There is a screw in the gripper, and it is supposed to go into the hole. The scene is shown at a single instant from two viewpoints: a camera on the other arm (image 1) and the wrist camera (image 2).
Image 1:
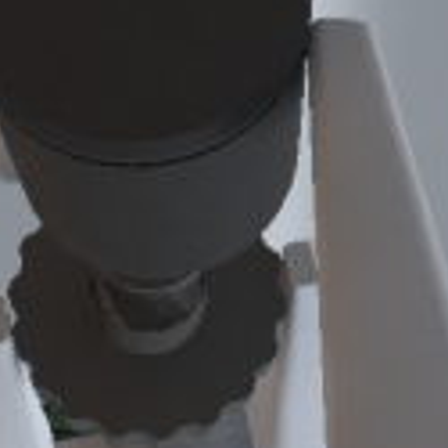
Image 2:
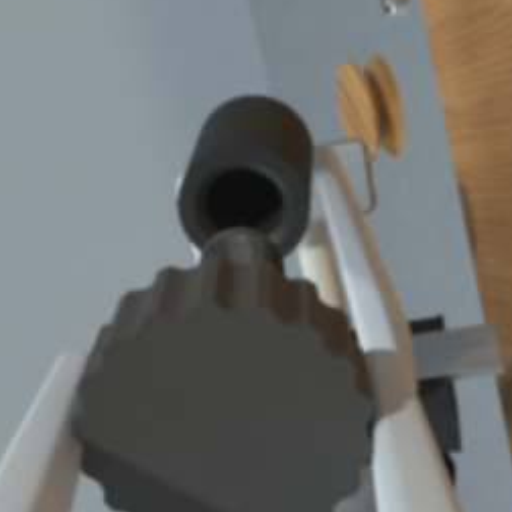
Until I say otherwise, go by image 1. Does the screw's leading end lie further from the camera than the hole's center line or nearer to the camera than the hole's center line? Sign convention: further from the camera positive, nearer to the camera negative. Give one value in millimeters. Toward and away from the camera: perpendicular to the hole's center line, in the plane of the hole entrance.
0.4
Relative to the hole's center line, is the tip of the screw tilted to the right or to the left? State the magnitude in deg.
3 degrees right
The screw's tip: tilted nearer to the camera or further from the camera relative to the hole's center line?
Nearer
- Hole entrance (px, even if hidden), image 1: (157, 141)
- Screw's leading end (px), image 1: (151, 225)
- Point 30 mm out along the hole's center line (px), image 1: (171, 237)
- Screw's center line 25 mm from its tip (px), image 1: (149, 272)
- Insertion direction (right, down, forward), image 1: [0.00, -0.37, -0.93]
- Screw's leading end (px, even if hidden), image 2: (242, 267)
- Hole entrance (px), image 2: (243, 209)
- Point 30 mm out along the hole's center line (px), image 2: (228, 281)
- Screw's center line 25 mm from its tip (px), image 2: (235, 331)
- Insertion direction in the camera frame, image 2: [0.04, -0.59, 0.81]
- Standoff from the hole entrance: 25.5 mm
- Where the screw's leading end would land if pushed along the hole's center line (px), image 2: (253, 208)
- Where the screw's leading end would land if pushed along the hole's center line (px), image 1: (136, 141)
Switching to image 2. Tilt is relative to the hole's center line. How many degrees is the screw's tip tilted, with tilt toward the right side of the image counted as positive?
-2°
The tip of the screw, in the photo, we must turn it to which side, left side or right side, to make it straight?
right
